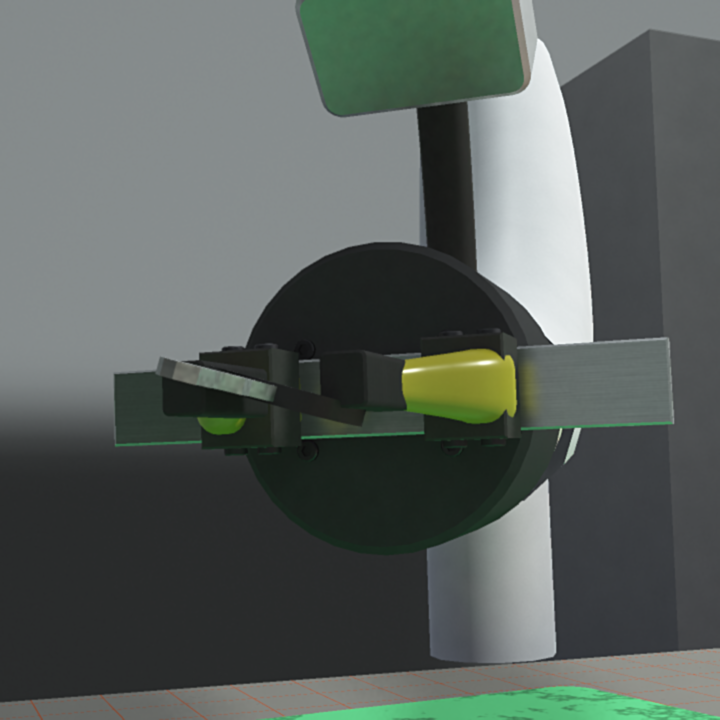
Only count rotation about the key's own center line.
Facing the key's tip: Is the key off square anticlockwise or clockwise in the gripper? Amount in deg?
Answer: Clockwise, 17°
